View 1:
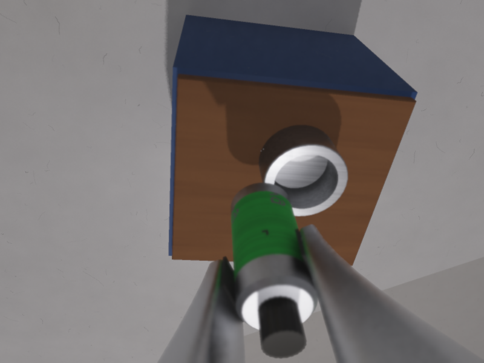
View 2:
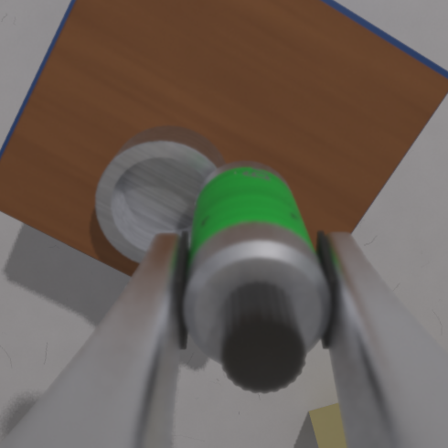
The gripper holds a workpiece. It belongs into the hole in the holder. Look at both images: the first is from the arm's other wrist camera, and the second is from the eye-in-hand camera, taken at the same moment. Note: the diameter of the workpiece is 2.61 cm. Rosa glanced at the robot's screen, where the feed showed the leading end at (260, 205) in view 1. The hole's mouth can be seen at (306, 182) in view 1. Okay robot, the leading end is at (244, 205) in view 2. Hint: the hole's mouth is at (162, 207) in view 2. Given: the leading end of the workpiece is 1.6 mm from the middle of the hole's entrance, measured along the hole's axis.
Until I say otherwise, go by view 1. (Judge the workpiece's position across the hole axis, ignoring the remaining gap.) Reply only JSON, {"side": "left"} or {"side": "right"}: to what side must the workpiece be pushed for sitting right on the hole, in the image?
{"side": "right"}
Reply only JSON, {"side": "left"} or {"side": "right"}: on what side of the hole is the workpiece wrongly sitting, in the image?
{"side": "left"}
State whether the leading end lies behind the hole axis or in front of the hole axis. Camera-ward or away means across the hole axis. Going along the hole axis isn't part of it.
Behind
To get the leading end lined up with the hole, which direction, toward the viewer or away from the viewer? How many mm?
Toward, 3 mm
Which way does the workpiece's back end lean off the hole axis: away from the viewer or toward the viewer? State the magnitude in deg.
0°
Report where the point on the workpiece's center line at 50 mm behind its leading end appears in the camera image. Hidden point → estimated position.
(275, 297)
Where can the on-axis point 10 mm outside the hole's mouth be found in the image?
(311, 196)
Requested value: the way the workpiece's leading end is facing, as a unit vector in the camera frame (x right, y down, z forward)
[-0.06, -0.54, 0.84]
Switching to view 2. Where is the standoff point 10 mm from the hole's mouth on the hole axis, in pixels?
(158, 220)
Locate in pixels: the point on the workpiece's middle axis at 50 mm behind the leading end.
(256, 301)
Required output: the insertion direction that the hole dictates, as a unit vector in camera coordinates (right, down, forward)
[-0.01, -0.28, 0.96]
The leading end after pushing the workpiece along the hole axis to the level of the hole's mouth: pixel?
(243, 203)
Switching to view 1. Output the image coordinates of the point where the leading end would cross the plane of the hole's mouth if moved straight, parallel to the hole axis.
(259, 202)
